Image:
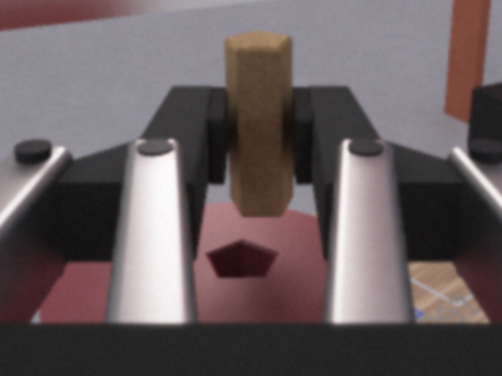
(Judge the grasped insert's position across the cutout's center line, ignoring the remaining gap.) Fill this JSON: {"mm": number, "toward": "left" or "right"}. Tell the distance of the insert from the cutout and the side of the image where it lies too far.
{"mm": 3.5, "toward": "right"}
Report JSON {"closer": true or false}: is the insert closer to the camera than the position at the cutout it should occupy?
{"closer": false}
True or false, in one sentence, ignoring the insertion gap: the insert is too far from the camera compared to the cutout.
True, it is too far from the camera.
